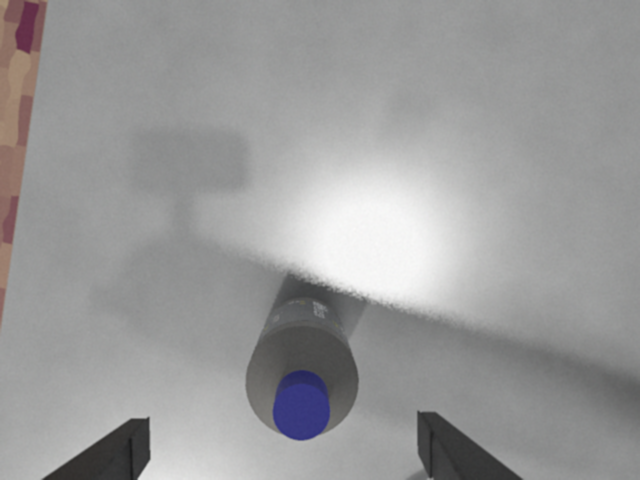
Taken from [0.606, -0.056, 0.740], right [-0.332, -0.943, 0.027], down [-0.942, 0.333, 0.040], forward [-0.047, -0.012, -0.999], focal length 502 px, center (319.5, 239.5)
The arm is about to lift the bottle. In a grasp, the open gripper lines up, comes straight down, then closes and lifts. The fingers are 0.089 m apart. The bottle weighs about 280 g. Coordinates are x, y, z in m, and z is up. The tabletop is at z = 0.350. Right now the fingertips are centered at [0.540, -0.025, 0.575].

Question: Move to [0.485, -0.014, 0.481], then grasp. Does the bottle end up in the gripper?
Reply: No.
